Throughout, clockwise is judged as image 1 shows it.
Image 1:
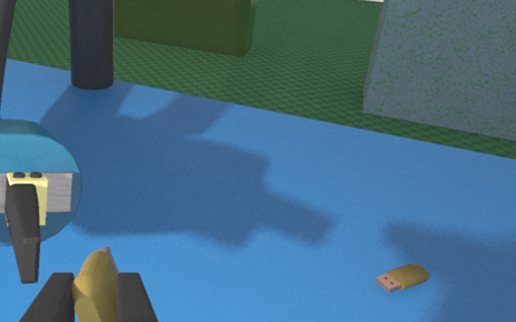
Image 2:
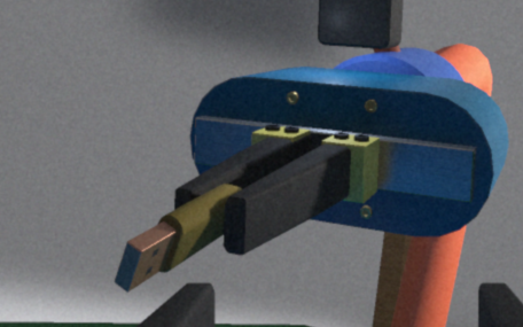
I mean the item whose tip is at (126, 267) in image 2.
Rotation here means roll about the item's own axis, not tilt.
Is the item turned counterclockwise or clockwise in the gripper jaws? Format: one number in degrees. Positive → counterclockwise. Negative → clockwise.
22.4

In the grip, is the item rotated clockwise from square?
No
